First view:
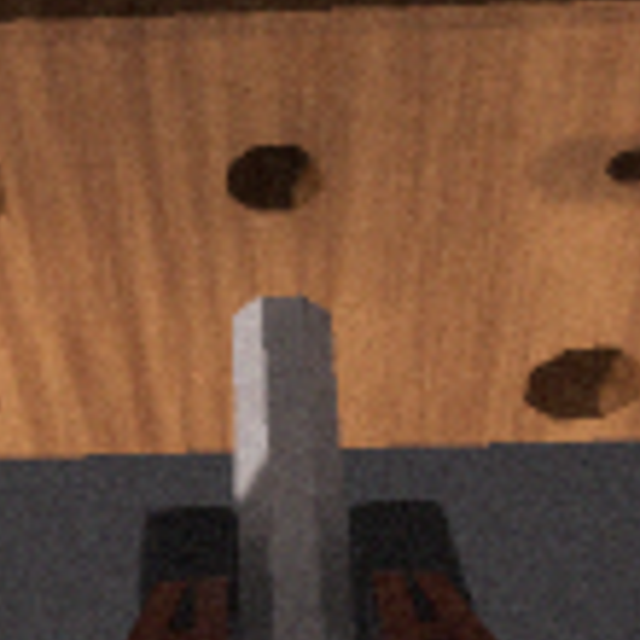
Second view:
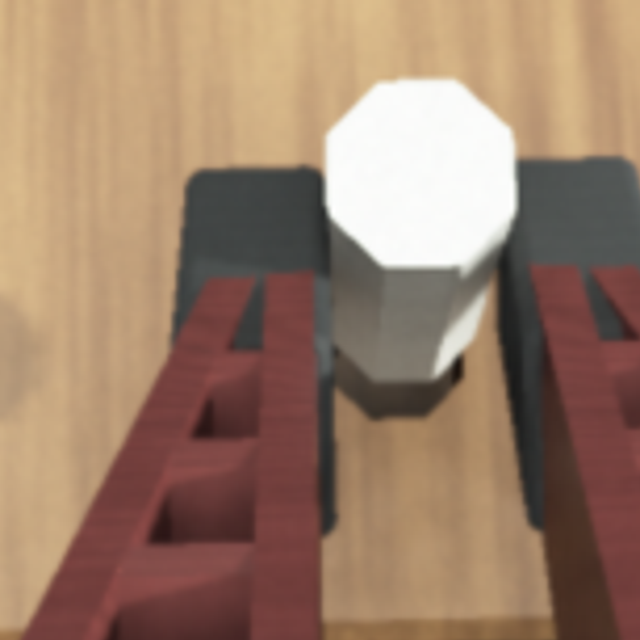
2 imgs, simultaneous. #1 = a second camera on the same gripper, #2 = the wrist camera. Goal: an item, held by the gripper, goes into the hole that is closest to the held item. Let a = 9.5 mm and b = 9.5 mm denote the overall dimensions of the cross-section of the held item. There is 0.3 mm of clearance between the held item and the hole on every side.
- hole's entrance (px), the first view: (274, 179)
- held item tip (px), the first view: (281, 327)
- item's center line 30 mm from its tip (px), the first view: (294, 596)
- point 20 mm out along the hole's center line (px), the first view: (282, 328)
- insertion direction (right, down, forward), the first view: [0.00, -0.78, 0.63]
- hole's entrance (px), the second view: (395, 351)
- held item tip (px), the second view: (401, 309)
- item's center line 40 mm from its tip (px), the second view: (417, 196)
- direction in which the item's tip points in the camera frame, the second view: [0.04, 0.28, 0.96]
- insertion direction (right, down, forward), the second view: [0.04, 0.28, 0.96]
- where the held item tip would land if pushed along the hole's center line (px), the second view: (395, 350)
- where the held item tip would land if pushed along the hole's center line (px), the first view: (274, 179)
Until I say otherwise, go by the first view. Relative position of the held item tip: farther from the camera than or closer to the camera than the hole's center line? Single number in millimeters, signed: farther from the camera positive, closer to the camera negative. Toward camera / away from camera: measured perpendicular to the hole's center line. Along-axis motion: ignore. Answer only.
+0.1
